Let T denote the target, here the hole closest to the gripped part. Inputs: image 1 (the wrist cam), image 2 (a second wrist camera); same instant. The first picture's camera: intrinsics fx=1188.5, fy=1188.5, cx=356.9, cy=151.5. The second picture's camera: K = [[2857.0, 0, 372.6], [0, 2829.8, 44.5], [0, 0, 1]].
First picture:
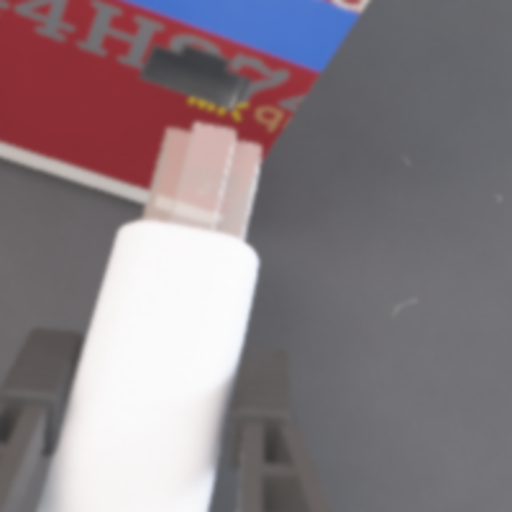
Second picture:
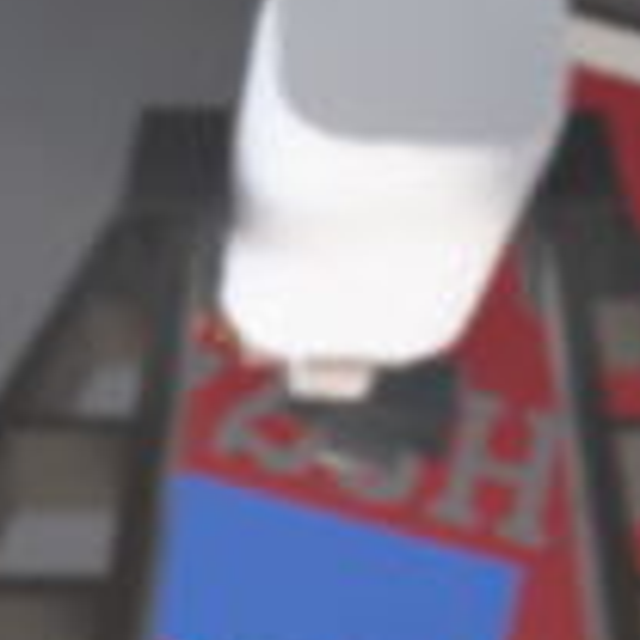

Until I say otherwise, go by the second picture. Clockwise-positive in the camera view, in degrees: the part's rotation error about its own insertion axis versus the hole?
-15°

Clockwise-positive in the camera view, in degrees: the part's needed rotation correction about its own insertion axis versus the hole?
15°

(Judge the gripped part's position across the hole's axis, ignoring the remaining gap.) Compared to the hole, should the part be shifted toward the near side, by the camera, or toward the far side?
Toward the near side, 1 mm.

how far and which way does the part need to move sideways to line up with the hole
5 mm right

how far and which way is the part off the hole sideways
5 mm left
